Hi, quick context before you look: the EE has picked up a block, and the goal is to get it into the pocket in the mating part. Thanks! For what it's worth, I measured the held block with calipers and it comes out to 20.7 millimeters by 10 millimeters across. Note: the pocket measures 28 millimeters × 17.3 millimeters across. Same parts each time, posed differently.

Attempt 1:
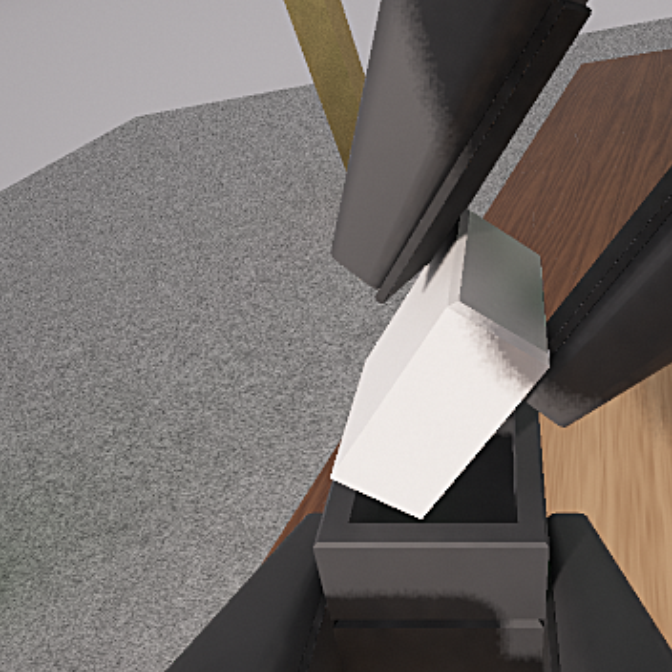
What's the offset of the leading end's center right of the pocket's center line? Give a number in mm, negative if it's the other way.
-6.1
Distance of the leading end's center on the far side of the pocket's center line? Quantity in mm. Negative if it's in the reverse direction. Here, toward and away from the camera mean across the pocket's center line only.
-3.2
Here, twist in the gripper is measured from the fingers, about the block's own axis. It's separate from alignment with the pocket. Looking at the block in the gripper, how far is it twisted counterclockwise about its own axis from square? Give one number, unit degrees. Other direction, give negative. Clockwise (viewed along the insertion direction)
15
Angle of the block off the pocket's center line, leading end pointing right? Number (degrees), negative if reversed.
-33

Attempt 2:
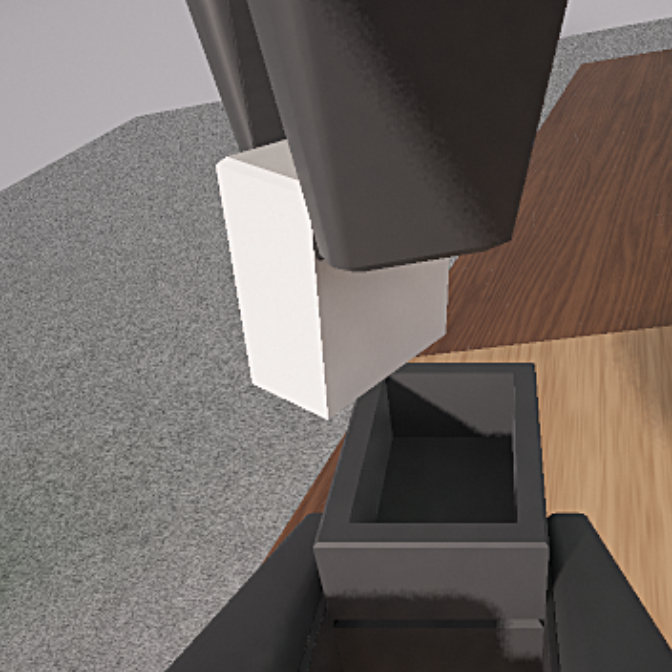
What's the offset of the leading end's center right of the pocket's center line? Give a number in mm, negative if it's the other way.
-8.7
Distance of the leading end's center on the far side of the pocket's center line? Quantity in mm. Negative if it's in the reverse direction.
3.2
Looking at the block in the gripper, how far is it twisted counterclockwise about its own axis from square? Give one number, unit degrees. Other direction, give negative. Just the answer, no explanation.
32
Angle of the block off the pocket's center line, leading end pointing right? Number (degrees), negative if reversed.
-5

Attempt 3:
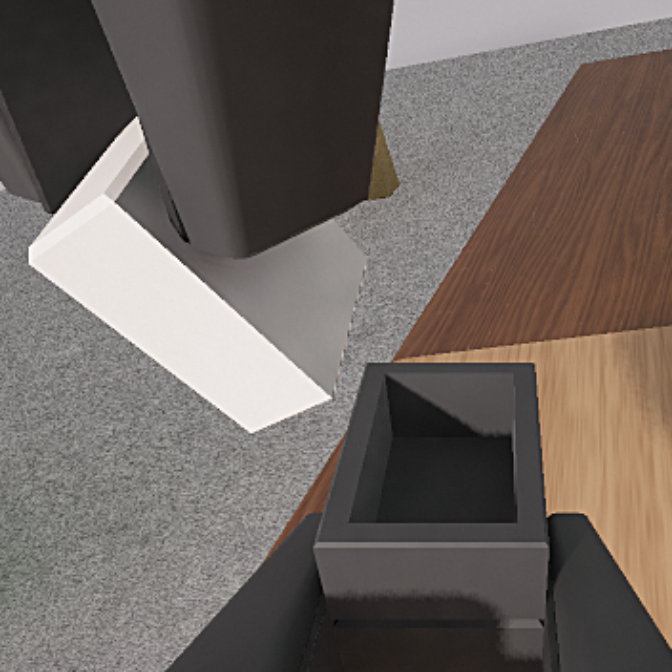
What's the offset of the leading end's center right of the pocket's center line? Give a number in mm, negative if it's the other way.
-12.1
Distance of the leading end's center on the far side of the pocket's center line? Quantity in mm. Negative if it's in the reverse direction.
-0.4
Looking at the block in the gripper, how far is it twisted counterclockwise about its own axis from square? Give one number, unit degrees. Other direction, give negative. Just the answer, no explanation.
30
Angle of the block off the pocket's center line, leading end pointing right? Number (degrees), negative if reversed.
32

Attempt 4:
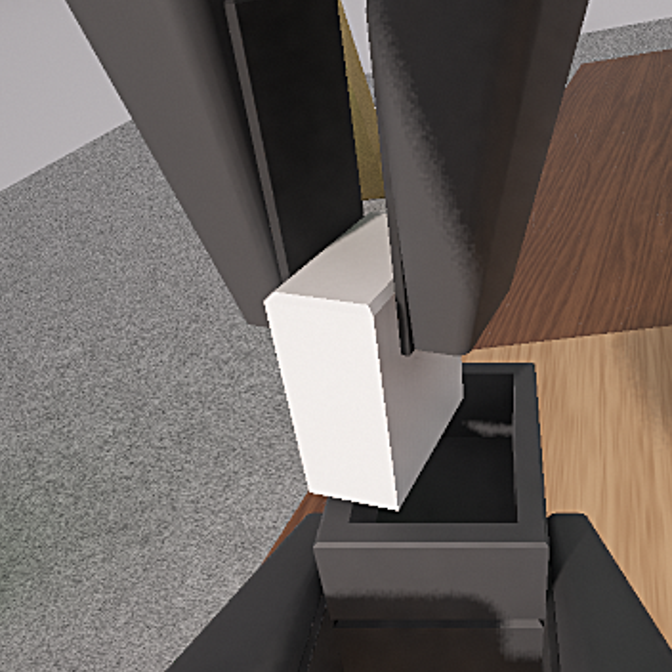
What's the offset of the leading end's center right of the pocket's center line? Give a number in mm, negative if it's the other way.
-5.7
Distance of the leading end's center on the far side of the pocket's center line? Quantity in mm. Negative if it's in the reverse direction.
-1.4
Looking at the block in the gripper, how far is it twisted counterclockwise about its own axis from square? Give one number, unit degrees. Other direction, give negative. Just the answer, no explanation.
0
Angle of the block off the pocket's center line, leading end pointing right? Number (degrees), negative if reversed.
0

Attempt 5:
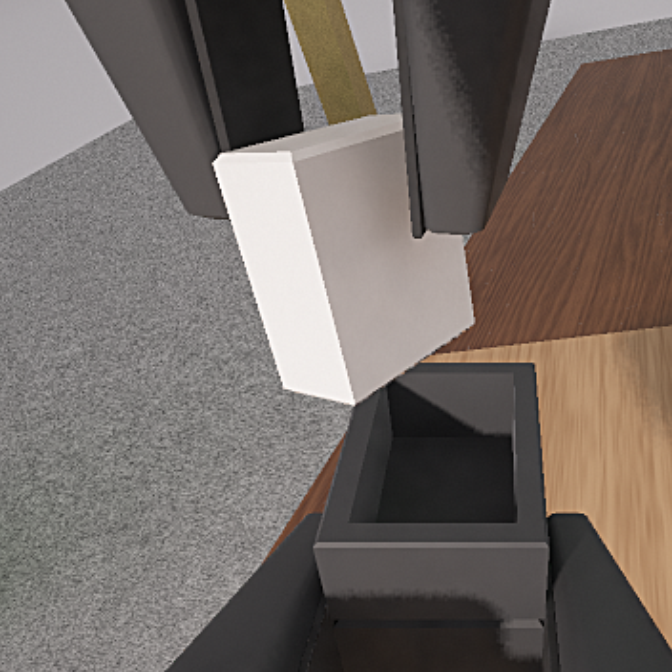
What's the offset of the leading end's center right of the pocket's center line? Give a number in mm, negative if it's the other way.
-5.5
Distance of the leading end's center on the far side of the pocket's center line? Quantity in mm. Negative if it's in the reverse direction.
2.1
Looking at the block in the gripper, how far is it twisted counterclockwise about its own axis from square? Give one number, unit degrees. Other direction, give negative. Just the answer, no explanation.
-23
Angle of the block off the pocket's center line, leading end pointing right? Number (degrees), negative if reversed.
5

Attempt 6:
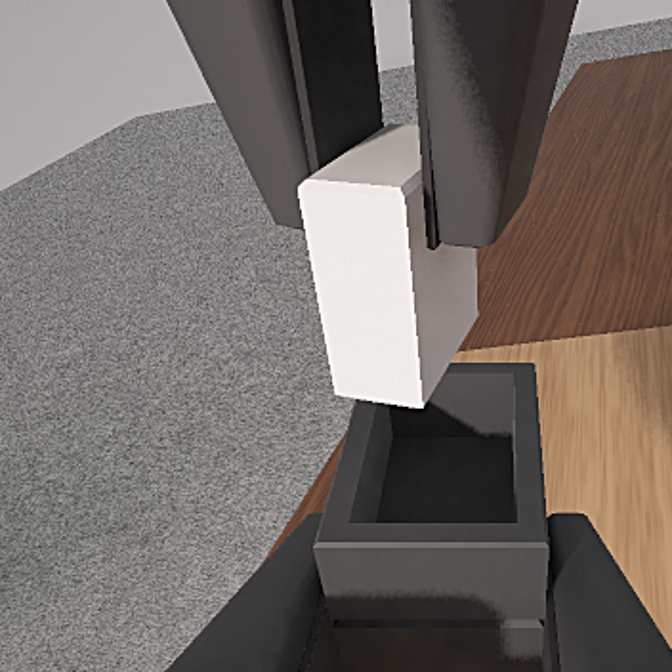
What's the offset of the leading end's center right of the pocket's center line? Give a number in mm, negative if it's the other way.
-2.7
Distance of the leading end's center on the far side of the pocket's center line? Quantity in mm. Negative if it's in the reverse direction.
6.4
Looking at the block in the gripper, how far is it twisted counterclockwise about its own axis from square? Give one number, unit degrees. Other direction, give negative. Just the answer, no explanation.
0
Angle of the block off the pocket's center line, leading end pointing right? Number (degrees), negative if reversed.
0

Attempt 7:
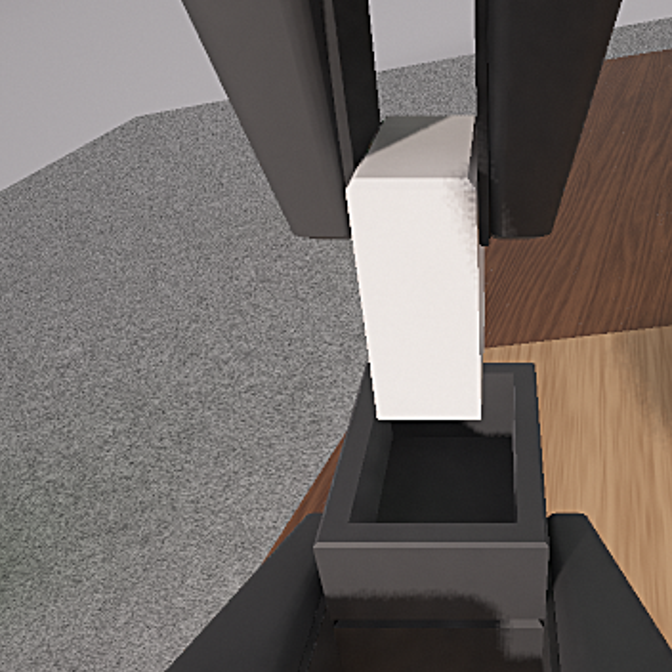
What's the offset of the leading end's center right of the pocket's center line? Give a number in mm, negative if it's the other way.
0.0
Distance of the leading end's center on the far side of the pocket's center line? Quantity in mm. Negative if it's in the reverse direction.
0.0
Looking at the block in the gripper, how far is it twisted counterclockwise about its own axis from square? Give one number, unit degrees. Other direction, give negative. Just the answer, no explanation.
0
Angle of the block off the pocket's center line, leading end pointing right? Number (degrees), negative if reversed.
0

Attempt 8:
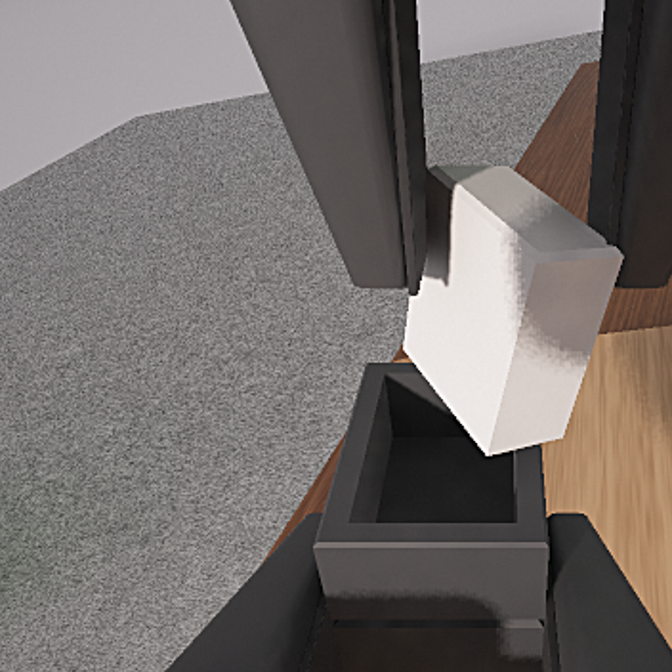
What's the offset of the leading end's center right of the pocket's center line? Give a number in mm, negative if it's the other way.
4.5
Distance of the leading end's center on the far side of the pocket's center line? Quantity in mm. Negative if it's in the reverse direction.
2.6
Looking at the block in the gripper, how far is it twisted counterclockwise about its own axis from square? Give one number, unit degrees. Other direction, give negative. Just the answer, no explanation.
31
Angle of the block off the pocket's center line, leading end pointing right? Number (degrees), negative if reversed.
-11
